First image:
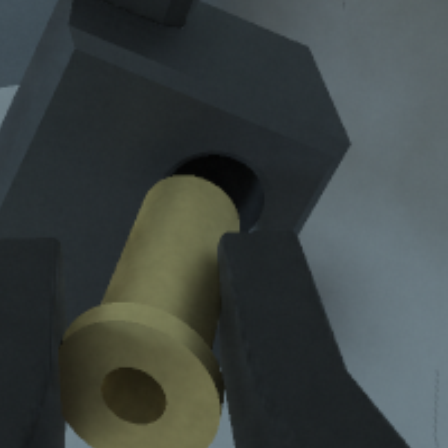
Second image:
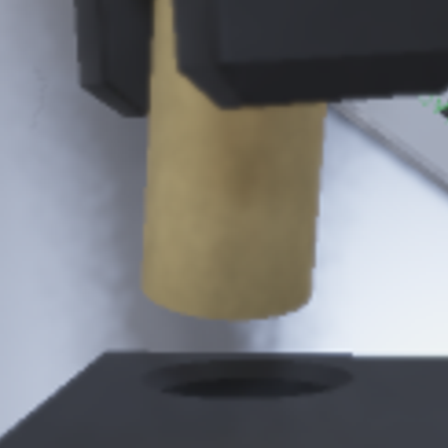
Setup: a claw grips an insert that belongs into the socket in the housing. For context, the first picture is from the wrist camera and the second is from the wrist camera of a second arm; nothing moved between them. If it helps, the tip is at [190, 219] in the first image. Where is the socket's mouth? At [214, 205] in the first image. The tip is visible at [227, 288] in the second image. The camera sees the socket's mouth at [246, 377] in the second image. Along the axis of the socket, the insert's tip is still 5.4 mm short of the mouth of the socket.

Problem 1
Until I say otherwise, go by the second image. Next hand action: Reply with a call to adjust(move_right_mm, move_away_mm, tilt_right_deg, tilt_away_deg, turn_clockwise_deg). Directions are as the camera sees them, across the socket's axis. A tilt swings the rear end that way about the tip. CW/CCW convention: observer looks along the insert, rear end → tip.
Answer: adjust(1.0, 3.2, -4, 13, 0)
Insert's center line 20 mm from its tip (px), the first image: [141, 370]
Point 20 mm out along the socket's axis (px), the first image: [235, 348]
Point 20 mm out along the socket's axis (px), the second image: [243, 23]
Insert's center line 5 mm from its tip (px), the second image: [232, 200]
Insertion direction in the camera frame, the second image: [0.01, 1.00, -0.02]
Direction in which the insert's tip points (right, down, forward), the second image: [-0.06, 0.98, 0.20]
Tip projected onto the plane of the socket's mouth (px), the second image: [227, 388]
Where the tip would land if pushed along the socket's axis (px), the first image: [186, 187]
